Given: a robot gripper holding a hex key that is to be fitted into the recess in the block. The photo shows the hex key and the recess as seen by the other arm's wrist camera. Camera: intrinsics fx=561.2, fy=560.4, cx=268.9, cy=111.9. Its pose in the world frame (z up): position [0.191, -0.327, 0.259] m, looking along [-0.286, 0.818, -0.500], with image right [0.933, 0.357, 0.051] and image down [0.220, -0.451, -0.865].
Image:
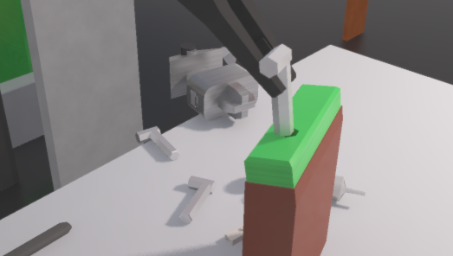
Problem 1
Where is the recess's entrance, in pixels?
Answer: (289, 132)
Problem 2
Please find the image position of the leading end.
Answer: (283, 133)
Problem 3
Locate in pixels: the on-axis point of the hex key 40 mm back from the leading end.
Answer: (279, 55)
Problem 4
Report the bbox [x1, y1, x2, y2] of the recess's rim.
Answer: [279, 127, 298, 137]
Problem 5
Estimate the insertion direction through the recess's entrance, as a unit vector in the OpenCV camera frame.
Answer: [0.09, 0.89, 0.45]
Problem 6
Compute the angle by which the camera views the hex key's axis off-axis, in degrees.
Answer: 63°
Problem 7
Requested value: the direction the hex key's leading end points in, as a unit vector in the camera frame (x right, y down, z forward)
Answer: [0.07, 0.91, 0.42]
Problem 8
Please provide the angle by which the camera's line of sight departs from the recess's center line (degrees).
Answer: 61°
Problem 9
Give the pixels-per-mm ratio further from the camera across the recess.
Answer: 1.0
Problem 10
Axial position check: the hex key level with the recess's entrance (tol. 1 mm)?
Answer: yes
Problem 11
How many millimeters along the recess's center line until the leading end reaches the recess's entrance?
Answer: 0 mm
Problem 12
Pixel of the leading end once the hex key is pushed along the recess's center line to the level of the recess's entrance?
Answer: (283, 133)
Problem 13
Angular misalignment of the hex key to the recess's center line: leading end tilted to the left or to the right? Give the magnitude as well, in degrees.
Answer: left, 1°
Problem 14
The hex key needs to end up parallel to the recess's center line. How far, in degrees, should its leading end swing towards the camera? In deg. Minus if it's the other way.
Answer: -2
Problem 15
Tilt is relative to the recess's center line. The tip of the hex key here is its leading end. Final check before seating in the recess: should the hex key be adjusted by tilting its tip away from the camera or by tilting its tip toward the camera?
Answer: It should be adjusted by tilting its tip 2° away from the camera.
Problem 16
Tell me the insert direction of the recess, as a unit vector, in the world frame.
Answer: [0.15, 0.00, -0.99]
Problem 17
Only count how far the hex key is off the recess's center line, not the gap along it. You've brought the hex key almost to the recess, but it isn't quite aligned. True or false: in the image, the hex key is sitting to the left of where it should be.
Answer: True
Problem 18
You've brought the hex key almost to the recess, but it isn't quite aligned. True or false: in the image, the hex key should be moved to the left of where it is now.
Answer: False
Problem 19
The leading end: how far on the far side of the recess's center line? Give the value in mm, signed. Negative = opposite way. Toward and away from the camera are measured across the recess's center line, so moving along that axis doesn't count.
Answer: -1
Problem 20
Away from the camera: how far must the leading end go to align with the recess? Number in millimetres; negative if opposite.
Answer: 1
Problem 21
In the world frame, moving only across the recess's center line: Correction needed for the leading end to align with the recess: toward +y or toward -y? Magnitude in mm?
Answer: +y, 2 mm
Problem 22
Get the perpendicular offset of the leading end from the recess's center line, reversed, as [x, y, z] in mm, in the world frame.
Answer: [2.0, 1.7, 0.3]
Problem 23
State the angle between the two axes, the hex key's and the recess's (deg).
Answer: 3°
